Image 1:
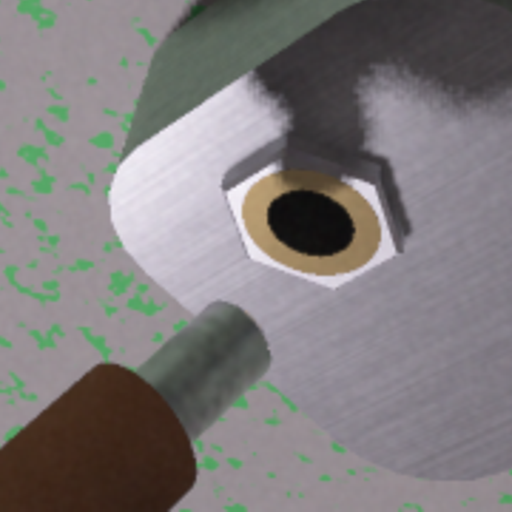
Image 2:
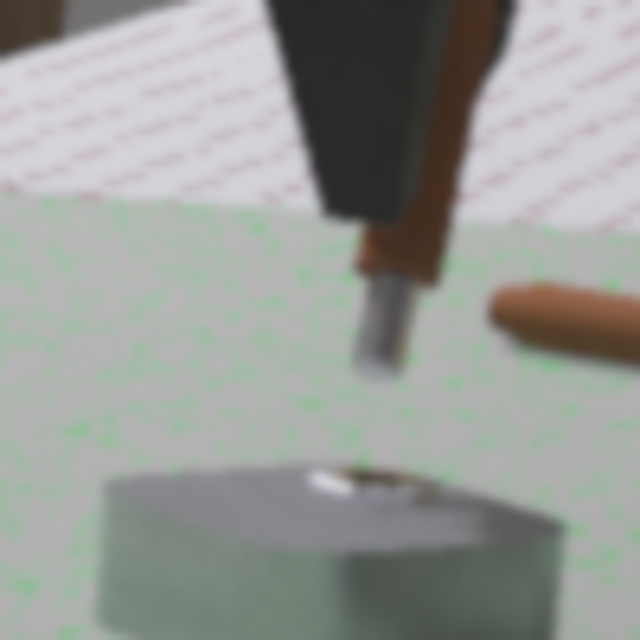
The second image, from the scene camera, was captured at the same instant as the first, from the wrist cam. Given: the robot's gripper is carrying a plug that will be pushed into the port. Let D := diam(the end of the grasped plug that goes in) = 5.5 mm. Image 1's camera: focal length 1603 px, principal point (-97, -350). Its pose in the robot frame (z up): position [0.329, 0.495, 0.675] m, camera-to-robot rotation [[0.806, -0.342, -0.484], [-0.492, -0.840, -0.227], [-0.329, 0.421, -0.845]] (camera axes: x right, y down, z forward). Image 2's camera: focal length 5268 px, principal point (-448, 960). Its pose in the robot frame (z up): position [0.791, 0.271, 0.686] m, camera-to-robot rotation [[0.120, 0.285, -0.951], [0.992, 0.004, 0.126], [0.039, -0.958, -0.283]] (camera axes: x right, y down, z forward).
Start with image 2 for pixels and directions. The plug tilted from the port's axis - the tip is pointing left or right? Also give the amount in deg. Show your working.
Tip at (375, 378)
30 mm back along its center line: (433, 100)
If it were straight, that would be at (400, 78)
The difference has a component of 35.0 px right
At about 10.07 px/mm, that's 35.0 / 10.07 = 3.5 mm
Its rear end leans asin(3.5 / 30) = 7° that way, so its tip points left
Final answer: left, 7 deg
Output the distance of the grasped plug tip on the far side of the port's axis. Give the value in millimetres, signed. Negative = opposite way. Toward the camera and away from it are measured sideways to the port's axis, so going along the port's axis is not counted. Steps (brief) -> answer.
Image 2: tip at (375, 378), port at (375, 478)
Image 1: tip at (244, 331), port at (310, 223)
Let g be the gap along the axis, d the offset away from image 2's camera, and s the offset to the right in image 2
s ≈ -0.8 mm
In image 2 it looks 10.0 mm out along the axis: 0.98 g + 0.19 d = 10.0
In image 1 it looks -3.1 mm across the axis (right is positive): -0.96 d - 0.26 s = -3.1
Solving: g = 9.5 mm, d = 3.4 mm
Final answer: 3.4
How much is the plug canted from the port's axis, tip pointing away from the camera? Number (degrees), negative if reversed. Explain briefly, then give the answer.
If it were straight, the plug would be seen about 80° from end-on
It's seen about 108° from end-on
Its rear end leans 108 - 80 = 28° away from the camera, so its tip points toward the camera
Final answer: -28
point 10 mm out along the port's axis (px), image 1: (293, 331)
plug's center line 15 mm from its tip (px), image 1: (98, 467)
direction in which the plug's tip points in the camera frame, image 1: [0.74, -0.31, 0.60]
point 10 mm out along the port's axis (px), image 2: (383, 379)
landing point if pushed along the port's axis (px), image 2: (367, 471)
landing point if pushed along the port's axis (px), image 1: (264, 229)
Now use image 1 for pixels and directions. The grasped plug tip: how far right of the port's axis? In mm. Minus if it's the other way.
-3.1
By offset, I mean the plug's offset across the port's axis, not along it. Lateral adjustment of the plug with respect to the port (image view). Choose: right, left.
Right
